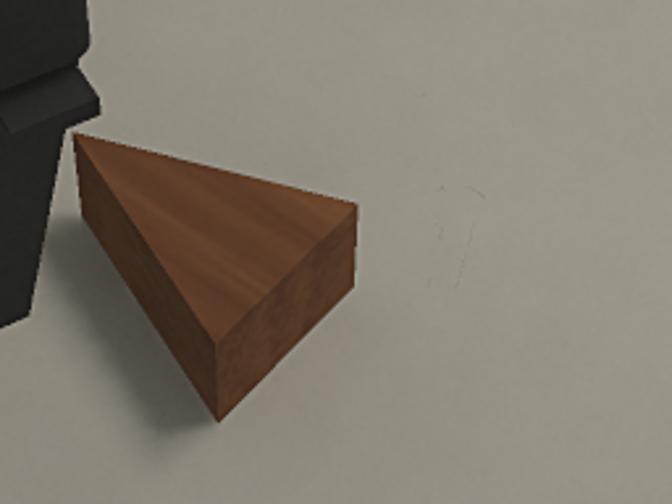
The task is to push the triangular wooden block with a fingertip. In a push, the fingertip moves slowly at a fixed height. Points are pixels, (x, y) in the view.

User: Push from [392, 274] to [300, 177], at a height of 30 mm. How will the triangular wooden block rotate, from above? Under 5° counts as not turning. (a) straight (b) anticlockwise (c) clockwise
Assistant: b
